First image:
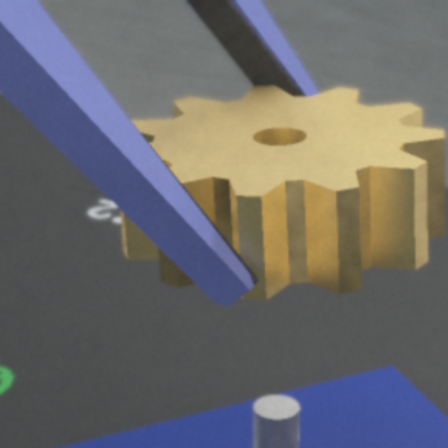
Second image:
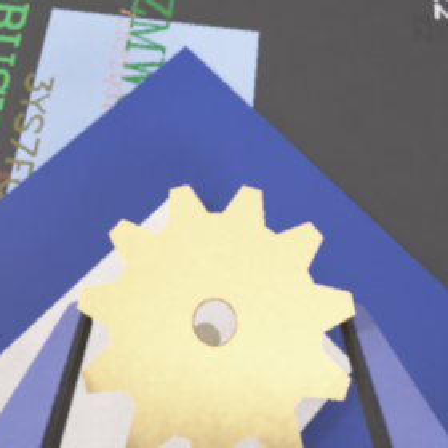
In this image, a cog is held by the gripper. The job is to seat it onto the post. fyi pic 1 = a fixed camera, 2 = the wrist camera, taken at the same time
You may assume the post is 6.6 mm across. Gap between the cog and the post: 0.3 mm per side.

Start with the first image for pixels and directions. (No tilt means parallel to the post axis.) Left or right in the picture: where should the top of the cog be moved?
Right

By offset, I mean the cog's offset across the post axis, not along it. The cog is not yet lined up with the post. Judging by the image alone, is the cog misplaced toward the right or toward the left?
Toward the right

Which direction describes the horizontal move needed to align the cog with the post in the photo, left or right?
Left

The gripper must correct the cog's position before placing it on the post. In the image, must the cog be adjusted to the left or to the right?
To the left

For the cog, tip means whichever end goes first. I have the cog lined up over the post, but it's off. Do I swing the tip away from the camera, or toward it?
Away from the camera.
